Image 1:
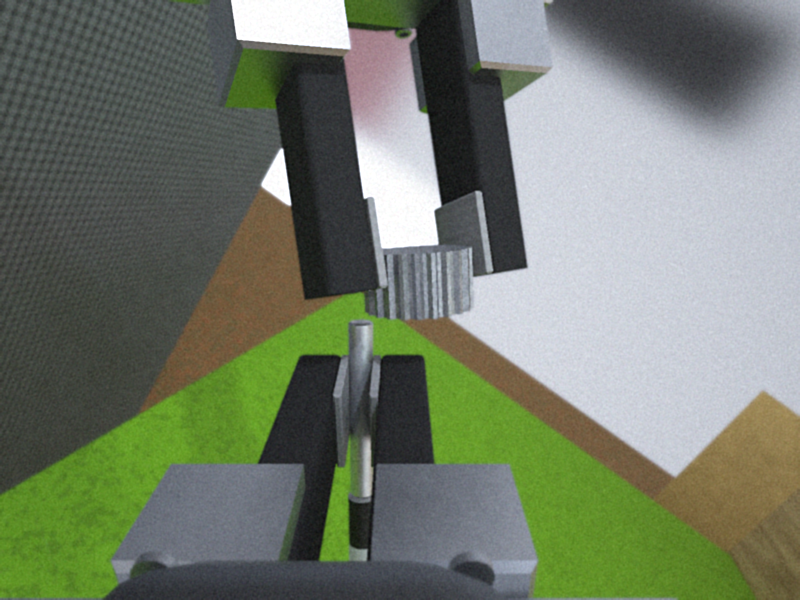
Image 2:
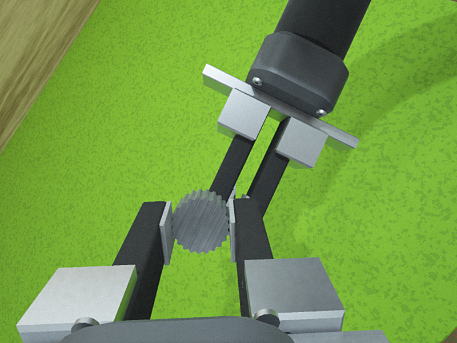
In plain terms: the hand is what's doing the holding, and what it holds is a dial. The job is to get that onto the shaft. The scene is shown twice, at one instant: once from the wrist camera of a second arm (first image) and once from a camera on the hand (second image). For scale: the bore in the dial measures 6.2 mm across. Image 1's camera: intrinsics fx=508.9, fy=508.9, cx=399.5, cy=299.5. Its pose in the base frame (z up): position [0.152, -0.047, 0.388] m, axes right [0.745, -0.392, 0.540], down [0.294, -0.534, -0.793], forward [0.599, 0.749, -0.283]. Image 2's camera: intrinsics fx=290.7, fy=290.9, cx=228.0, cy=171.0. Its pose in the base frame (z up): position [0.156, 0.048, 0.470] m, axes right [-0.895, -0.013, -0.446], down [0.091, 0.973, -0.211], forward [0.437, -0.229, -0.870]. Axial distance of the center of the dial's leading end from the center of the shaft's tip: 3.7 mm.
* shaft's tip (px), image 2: (226, 230)
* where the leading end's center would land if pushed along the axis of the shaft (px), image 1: (419, 324)
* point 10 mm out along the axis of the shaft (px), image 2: (225, 239)

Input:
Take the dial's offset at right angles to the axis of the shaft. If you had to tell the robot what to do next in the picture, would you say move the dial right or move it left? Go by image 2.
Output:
I'd say move it right.

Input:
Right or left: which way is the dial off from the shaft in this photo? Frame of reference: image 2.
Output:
It's off to the left.
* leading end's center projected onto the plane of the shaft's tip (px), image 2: (203, 212)

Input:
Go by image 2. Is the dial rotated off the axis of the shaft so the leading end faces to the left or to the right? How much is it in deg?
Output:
left, 3.2 deg
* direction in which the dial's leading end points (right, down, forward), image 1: [0.05, 0.98, 0.18]
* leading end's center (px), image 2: (202, 215)
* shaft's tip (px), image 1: (360, 321)
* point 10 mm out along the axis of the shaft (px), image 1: (360, 279)
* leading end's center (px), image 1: (419, 308)

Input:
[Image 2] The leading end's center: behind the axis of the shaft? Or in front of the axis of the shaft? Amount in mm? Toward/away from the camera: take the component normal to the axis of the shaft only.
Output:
in front, 6 mm

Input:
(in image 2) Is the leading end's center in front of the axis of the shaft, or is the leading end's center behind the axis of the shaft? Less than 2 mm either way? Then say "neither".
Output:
in front
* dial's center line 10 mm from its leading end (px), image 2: (200, 223)
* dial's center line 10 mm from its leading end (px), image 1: (417, 264)

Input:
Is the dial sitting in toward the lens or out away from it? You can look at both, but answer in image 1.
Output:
in

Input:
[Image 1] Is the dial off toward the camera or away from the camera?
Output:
toward the camera
